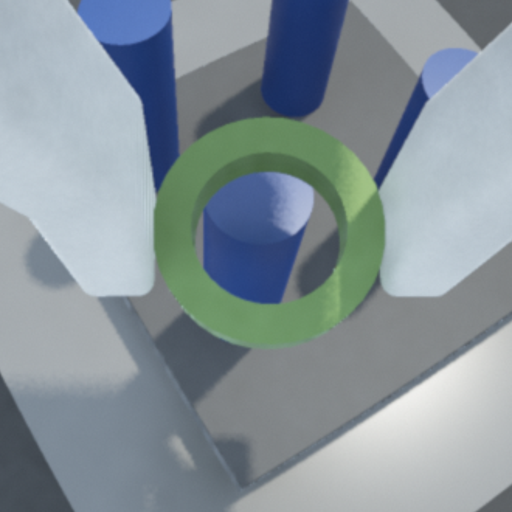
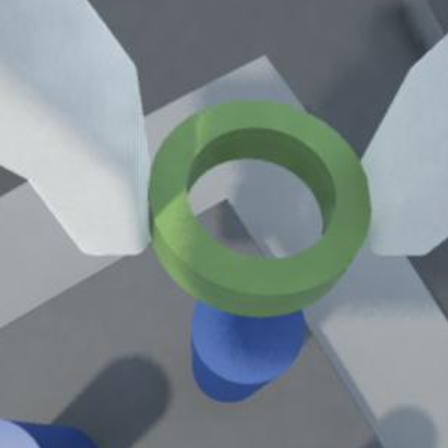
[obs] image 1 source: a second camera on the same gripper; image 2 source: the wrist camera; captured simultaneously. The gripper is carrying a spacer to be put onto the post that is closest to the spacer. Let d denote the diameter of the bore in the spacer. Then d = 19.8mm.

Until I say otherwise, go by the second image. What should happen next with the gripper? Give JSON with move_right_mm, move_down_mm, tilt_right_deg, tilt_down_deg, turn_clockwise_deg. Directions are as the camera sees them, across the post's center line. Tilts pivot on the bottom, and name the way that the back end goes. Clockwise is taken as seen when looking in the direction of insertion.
{"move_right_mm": -0.1, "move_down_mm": 13.4, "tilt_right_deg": -4, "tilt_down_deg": 10, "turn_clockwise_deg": 0}
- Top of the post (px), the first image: (258, 193)
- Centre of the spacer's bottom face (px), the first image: (267, 240)
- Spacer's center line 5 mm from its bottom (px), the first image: (268, 232)
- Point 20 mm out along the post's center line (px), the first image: (269, 126)
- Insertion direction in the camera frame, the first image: [0.00, 0.30, 0.95]
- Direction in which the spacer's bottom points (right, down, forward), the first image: [0.06, 0.13, 0.99]
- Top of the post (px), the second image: (248, 326)
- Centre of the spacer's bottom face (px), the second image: (253, 218)
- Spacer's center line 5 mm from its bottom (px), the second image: (259, 200)
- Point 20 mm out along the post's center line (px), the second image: (260, 300)
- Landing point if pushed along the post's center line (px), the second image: (247, 242)
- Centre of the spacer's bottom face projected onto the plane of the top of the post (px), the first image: (260, 272)

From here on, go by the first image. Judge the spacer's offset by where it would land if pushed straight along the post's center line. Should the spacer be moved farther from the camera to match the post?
Yes

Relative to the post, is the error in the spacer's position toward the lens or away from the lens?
Toward the lens

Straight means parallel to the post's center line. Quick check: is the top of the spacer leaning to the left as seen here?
Yes.
